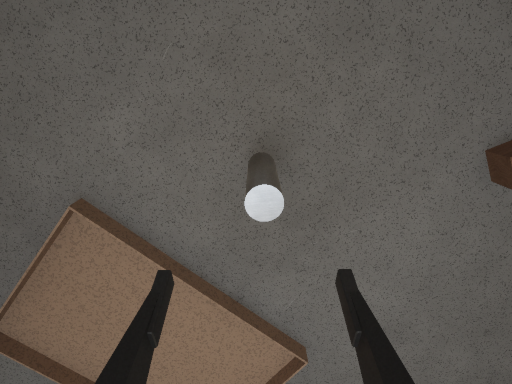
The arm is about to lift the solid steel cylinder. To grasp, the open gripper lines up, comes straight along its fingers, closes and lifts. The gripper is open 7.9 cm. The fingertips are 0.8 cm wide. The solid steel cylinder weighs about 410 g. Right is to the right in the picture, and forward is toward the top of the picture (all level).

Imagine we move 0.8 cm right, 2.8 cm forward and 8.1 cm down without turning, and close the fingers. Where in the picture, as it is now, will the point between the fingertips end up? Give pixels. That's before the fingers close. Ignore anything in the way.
[266, 175]

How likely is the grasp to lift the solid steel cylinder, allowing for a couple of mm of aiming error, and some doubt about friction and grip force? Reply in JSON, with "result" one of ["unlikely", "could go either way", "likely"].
{"result": "likely"}

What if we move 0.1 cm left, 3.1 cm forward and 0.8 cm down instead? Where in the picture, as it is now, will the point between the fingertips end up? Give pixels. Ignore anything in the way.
[251, 211]

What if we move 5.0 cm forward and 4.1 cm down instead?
[254, 156]
